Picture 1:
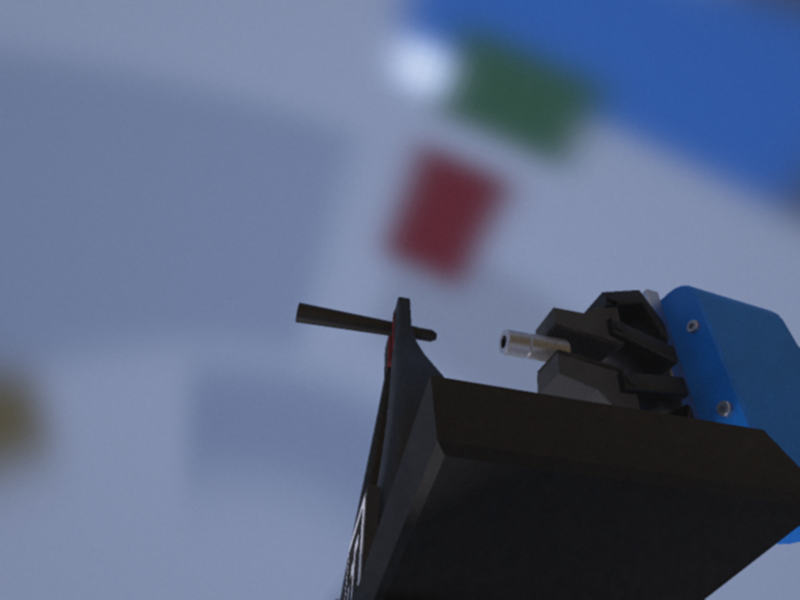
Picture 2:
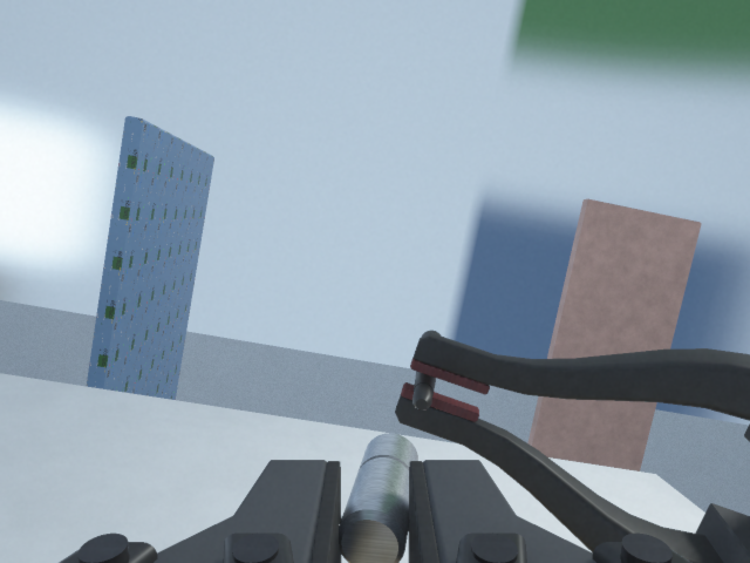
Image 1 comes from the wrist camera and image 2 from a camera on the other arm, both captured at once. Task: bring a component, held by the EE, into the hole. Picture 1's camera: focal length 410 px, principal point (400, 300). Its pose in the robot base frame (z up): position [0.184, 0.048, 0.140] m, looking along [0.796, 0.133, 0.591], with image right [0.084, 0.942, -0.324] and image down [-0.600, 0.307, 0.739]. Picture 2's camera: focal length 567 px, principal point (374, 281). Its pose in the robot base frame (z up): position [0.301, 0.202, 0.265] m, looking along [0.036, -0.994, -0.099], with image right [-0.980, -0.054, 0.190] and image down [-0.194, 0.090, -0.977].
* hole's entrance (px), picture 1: (503, 341)
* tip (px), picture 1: (436, 336)
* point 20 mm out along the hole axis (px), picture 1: (450, 332)
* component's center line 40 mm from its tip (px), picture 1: (320, 316)
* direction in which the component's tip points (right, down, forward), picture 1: [0.98, 0.18, 0.12]
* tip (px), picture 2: (421, 404)
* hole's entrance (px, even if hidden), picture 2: (391, 457)
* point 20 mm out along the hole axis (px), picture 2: (403, 410)
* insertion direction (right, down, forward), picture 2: [-0.15, 0.18, -0.97]
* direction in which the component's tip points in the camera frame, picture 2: [-0.14, 0.18, -0.97]
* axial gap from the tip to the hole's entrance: 25 mm
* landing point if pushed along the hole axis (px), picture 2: (411, 462)
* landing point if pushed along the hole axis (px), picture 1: (505, 348)
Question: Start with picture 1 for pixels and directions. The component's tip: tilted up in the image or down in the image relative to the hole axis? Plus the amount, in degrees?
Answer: down, 0.2 degrees
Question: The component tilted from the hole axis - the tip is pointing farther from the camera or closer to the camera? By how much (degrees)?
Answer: closer, 0.3 degrees
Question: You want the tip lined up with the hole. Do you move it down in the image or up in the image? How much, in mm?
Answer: up, 2 mm
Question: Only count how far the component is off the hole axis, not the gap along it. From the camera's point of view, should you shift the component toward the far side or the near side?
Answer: The far side
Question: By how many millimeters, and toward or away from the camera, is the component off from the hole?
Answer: 3 mm toward the camera.
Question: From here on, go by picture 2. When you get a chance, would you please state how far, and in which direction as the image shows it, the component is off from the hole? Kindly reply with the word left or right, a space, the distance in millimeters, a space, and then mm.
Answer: right 3 mm
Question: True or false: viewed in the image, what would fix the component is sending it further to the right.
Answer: False
